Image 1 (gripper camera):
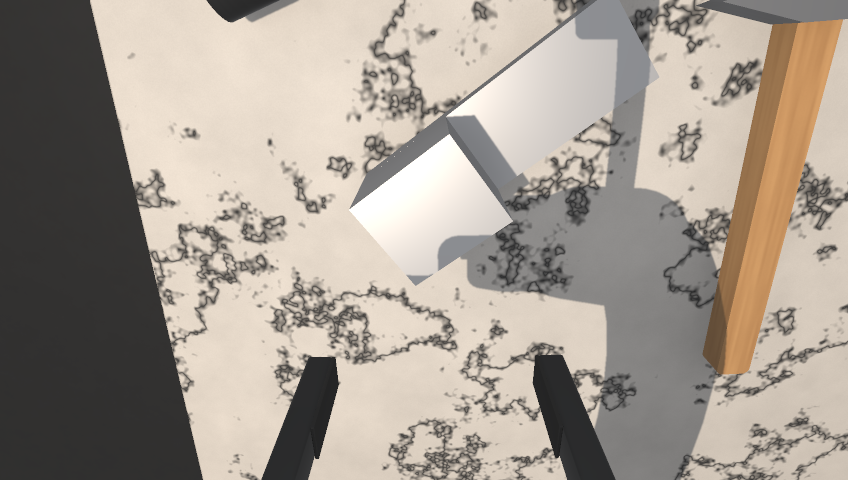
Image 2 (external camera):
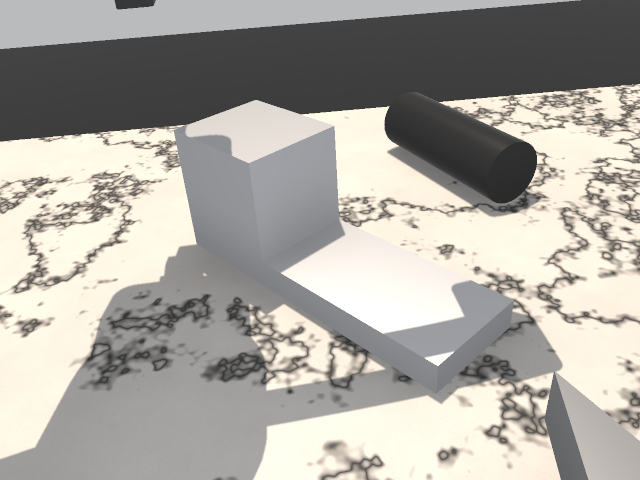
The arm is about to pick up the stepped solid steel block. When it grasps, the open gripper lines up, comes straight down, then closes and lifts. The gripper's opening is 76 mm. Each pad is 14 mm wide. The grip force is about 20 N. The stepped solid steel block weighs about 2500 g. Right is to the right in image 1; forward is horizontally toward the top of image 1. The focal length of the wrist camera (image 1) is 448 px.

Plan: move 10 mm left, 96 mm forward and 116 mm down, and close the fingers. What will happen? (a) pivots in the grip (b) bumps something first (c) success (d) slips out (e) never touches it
e
